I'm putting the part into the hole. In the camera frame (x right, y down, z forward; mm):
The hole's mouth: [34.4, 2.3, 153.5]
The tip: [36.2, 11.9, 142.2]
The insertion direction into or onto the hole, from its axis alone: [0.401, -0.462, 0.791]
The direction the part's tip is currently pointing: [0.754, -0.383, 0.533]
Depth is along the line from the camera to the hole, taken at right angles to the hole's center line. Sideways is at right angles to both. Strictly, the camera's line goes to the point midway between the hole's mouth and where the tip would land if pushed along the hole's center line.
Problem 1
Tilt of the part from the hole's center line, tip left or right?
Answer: right

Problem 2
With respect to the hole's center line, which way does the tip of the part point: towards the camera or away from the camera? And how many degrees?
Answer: towards, 9.5°

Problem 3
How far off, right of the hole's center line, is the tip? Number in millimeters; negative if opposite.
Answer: +7.8

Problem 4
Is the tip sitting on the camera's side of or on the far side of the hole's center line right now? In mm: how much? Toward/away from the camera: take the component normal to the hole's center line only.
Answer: far side, 1.0 mm
